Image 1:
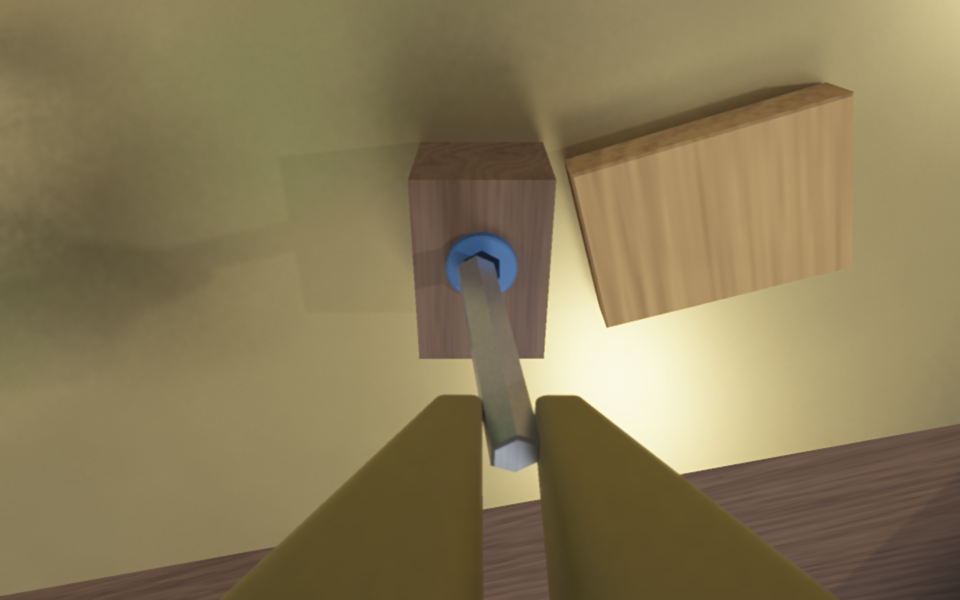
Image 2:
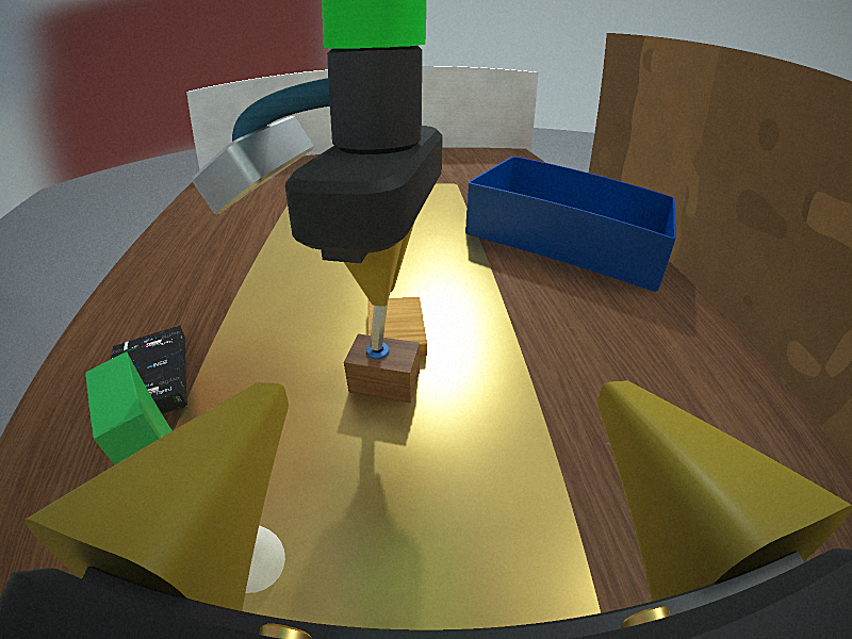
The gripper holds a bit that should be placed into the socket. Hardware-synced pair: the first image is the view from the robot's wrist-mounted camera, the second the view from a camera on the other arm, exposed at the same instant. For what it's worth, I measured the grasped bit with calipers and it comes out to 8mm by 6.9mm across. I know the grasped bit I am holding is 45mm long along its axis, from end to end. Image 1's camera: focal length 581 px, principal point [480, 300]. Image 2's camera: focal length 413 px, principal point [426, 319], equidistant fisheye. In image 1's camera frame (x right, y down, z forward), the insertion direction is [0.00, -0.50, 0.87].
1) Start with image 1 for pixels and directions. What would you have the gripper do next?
Tilt the bit's rear end 7° left and 7° to the near side, pivoting on its tip. Shift the bit 1.2 mm right and 0.6 mm to the far side. Then slide it straight in.
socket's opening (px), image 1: [481, 269]
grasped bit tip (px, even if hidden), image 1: [475, 271]
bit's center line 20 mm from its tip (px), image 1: [490, 337]
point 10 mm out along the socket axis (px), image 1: [481, 294]
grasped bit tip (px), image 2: [375, 347]
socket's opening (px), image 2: [377, 348]
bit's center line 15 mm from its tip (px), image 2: [378, 326]
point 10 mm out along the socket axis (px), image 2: [376, 336]
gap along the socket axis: 2.1 mm
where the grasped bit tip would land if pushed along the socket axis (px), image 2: [376, 350]
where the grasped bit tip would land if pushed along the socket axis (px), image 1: [475, 266]
